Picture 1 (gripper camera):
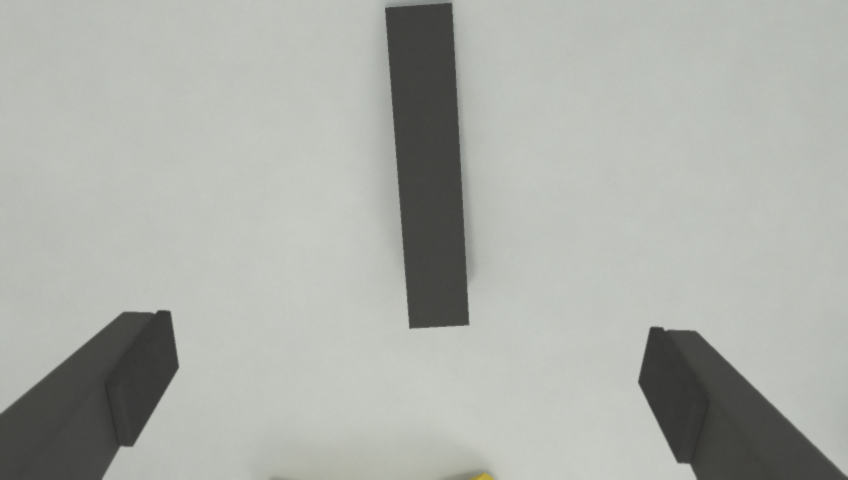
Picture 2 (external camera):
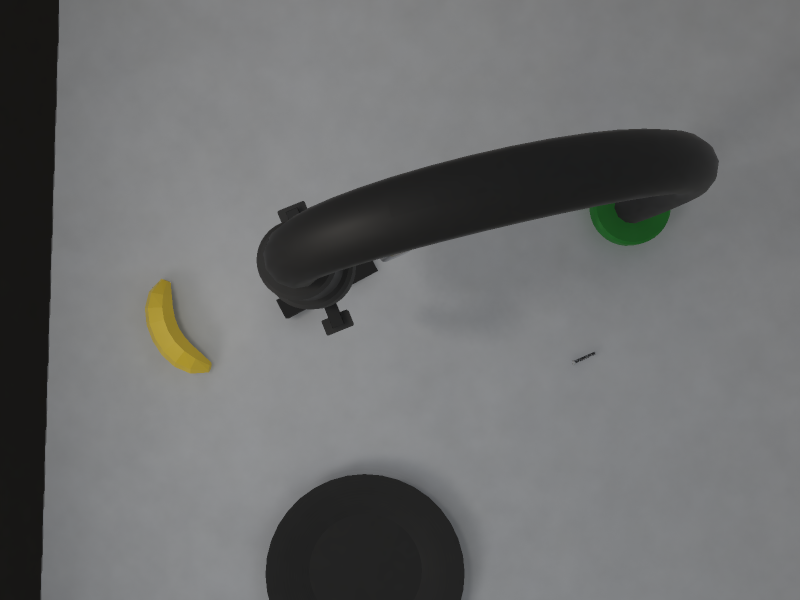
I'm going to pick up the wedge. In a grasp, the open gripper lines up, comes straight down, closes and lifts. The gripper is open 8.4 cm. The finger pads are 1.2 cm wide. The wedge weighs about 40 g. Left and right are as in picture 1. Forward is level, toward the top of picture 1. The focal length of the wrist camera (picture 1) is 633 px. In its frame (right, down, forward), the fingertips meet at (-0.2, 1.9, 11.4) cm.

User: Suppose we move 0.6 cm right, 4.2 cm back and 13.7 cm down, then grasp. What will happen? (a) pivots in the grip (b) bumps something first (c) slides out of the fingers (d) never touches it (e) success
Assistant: e

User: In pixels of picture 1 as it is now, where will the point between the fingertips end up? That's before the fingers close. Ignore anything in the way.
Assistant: (433, 237)

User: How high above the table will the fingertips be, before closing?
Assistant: 0.9 cm
